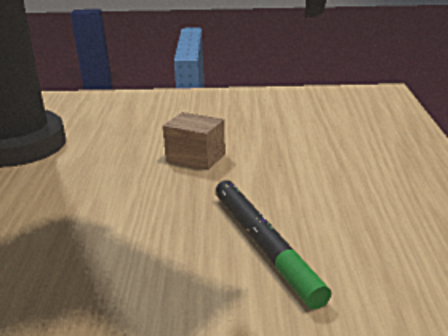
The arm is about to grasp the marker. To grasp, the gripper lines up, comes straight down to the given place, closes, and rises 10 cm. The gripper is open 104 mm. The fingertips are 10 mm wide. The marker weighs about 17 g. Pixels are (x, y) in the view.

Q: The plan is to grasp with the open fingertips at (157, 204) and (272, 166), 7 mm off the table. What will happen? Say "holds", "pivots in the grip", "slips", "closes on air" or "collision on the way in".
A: closes on air
